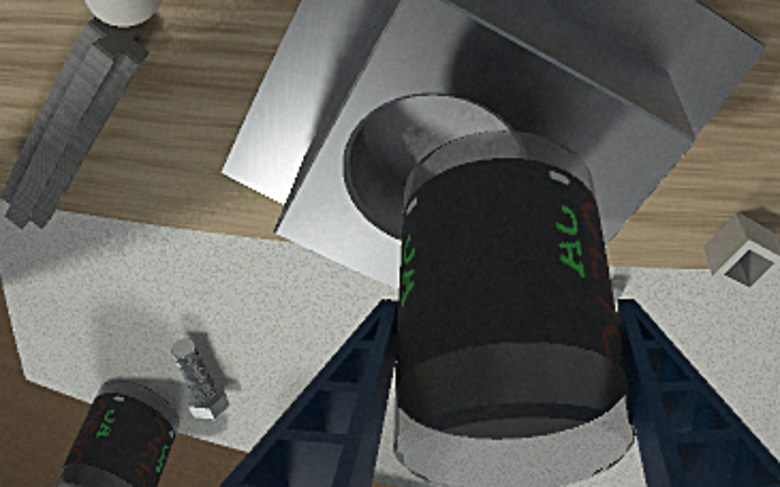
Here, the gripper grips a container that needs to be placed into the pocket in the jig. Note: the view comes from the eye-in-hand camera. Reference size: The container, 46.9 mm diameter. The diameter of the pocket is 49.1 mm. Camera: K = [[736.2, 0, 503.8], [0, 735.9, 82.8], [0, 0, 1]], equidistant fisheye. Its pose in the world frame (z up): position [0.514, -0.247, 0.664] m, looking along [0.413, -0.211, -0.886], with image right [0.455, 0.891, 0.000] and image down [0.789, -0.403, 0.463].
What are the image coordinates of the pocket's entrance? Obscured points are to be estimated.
[435, 176]
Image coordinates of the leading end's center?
[499, 192]
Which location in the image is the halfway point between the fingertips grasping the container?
[508, 319]
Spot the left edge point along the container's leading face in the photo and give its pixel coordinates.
[412, 190]
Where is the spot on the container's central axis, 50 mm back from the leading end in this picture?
[510, 373]
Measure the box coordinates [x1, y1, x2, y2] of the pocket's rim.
[348, 98, 524, 244]
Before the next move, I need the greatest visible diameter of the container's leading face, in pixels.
172 px
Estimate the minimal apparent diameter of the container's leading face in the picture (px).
112 px
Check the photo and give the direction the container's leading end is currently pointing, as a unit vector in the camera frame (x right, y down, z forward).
[-0.05, -0.65, 0.76]
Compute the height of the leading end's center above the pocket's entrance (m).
0.018 m
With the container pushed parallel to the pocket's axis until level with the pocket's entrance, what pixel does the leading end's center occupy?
[499, 153]
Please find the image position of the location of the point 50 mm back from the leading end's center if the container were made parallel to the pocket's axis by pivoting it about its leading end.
[497, 342]
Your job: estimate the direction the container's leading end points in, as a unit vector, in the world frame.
[-0.22, 0.06, -0.97]
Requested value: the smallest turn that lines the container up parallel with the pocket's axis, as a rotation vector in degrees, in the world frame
[-3, -13, 0]
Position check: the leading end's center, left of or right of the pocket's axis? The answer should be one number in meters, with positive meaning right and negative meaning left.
0.017
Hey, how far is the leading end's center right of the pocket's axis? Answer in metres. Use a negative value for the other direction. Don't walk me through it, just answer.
0.017
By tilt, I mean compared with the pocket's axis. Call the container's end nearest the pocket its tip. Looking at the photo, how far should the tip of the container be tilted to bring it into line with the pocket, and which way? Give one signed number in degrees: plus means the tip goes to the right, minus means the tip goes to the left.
4.0°
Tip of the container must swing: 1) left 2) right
2
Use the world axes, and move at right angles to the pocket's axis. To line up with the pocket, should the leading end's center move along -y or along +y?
-y
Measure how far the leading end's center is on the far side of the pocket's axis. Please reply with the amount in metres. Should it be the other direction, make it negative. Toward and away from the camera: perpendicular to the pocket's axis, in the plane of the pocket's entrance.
-0.009
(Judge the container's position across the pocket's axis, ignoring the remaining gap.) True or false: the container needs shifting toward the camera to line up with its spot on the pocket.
False
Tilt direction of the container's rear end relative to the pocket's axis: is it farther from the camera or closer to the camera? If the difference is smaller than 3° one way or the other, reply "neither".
Farther
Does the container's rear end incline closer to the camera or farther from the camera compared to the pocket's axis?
Farther
